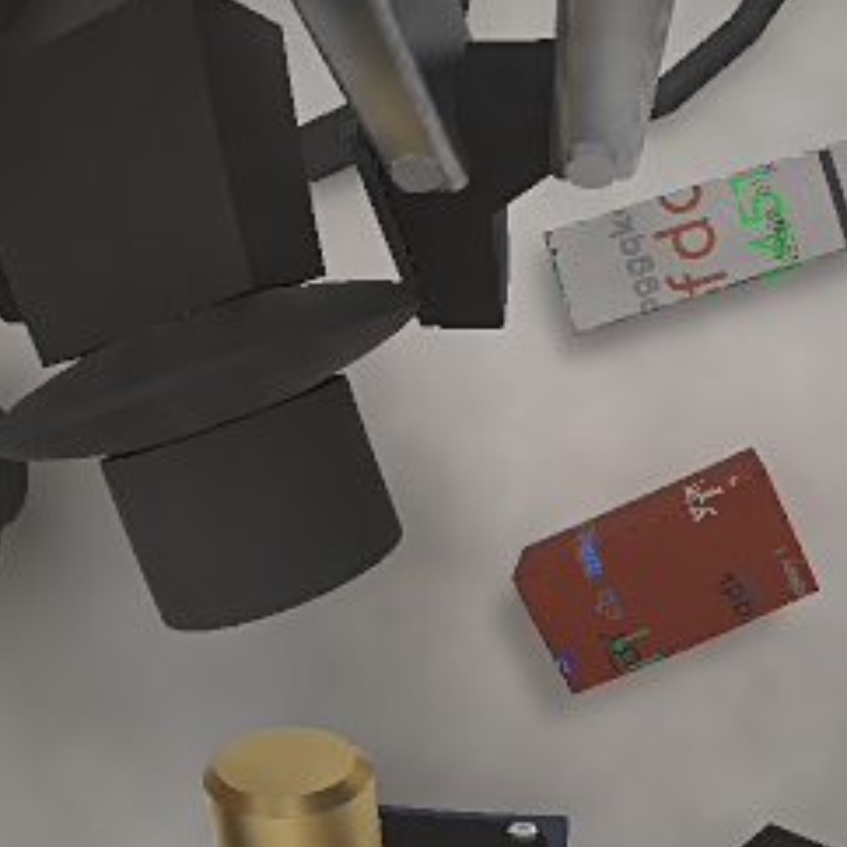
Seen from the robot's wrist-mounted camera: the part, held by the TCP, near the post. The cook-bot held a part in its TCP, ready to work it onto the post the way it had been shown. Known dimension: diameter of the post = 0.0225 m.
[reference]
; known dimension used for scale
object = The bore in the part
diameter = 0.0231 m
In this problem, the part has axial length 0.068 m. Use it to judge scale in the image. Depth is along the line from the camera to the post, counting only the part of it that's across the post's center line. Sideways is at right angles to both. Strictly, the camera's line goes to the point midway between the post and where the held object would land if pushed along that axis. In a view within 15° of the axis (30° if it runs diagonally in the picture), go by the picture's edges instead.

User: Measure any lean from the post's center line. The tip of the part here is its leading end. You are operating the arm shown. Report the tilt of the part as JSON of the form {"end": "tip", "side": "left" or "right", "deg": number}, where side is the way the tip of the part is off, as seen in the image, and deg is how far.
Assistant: {"end": "tip", "side": "right", "deg": 17}
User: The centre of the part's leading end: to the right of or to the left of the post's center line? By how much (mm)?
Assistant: 3 mm right
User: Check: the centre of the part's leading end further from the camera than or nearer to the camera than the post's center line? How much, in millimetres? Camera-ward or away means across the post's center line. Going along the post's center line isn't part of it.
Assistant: 3 mm further
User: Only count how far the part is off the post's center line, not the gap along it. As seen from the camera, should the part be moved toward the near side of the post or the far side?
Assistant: near
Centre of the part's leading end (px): (282, 574)
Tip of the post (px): (285, 759)
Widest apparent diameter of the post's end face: 141 px
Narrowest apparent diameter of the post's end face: 69 px
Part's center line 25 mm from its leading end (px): (210, 385)
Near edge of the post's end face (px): (290, 796)
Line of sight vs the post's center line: 60°
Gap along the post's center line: 25 mm
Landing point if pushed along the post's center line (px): (302, 746)
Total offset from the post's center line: 4 mm
